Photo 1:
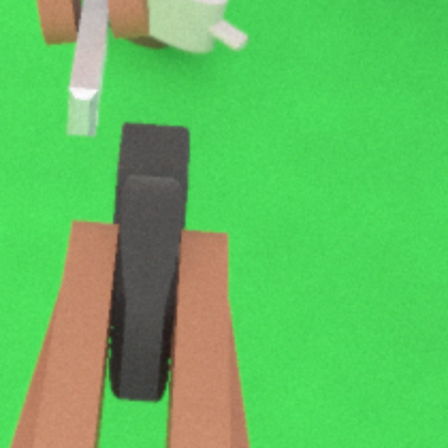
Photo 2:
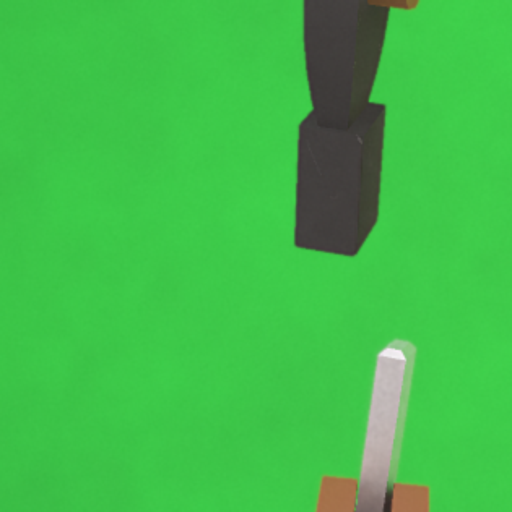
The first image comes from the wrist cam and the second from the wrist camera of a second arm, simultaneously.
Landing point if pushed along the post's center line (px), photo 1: (157, 106)
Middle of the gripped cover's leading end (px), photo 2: (336, 234)

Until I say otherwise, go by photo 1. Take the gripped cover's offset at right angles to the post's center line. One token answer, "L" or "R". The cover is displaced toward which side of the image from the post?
R

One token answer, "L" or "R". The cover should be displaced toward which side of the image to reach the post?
L
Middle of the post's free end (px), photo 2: (398, 344)
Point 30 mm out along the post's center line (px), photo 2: (437, 89)

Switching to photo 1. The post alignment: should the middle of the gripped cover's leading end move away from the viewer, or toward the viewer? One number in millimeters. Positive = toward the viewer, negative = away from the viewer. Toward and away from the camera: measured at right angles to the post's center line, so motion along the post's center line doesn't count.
-2.6

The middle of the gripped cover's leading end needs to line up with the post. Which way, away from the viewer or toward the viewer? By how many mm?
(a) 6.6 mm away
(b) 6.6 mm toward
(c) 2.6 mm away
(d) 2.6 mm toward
c
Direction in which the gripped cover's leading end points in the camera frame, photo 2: [-0.06, 0.85, 0.52]
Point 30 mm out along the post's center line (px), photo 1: (56, 285)
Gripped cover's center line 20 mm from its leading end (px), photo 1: (148, 241)
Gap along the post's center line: 12.2 mm

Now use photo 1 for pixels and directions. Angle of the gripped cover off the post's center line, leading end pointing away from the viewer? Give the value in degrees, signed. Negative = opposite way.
16.2
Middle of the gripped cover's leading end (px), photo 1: (152, 169)
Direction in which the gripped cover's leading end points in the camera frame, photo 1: [0.04, -0.27, 0.96]
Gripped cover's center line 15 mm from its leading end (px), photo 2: (343, 110)
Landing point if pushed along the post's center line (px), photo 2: (323, 335)
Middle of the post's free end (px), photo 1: (81, 116)
